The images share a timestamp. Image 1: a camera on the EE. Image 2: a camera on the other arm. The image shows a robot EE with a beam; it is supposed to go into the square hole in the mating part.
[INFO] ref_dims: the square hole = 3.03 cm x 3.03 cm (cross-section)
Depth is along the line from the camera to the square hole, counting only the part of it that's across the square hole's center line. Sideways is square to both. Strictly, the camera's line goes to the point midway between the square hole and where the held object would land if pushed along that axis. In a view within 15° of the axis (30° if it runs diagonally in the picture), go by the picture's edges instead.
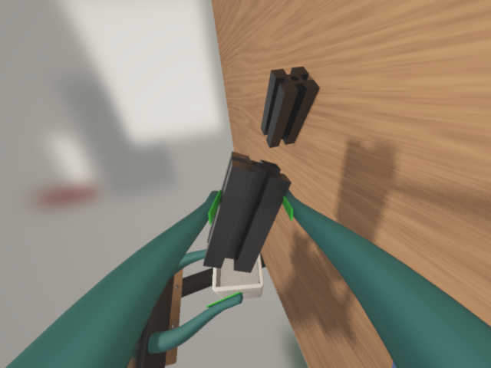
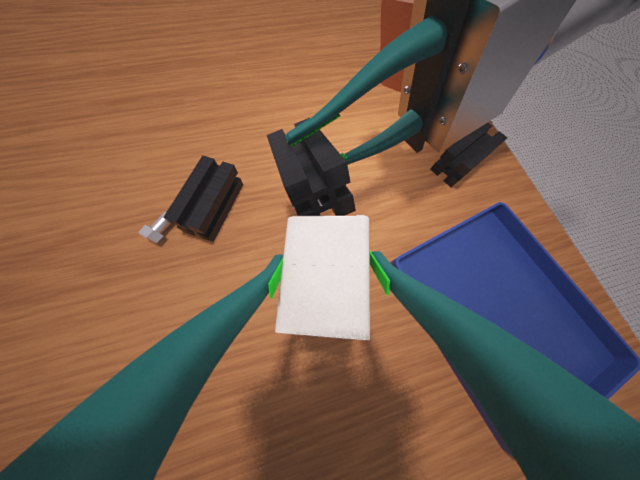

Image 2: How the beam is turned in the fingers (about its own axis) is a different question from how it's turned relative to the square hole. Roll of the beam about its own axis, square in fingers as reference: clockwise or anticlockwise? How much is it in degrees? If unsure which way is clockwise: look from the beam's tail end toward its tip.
Anticlockwise, 5 deg

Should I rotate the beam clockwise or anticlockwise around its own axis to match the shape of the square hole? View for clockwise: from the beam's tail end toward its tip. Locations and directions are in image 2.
Anticlockwise

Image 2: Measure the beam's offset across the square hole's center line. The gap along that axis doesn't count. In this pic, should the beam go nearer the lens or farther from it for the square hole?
Farther

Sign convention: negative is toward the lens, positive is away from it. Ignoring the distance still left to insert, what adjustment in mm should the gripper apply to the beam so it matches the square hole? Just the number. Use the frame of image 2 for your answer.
4.5

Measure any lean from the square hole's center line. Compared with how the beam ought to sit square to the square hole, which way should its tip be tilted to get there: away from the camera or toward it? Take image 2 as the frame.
Away from the camera

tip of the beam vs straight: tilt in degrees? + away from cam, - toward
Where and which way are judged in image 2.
-27°

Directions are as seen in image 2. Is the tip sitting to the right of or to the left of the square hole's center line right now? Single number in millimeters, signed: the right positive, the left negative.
-4.5

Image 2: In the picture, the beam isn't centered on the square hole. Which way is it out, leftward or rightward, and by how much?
Leftward, 4.5 mm

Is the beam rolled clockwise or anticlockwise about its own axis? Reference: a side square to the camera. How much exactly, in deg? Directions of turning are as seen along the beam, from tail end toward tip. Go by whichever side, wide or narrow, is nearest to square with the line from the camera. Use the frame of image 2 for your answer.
Anticlockwise, 8 deg
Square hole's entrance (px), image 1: (237, 261)
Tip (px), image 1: (227, 250)
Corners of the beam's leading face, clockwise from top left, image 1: (208, 232), (246, 239), (250, 273), (202, 266)
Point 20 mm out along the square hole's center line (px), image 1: (234, 252)
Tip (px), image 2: (323, 200)
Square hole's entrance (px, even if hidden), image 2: (331, 230)
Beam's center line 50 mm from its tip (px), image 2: (300, 157)
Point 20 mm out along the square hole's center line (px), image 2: (333, 194)
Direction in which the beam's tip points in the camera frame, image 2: [0.29, 0.68, -0.67]
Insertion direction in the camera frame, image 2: [-0.06, 0.95, -0.31]
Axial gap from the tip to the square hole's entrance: 13.7 mm
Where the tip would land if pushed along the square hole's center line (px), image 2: (322, 226)
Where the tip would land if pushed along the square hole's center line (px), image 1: (230, 257)

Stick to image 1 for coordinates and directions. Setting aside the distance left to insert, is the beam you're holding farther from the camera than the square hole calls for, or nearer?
Farther

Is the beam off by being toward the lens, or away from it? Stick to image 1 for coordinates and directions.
Away from the lens, 5.1 mm.

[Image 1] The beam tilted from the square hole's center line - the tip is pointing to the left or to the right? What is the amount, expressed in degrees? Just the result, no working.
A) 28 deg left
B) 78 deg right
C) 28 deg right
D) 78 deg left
A

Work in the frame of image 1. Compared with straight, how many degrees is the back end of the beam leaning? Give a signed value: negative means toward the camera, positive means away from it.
+18°

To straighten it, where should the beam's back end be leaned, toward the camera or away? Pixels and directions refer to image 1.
It should be leaned toward the camera.
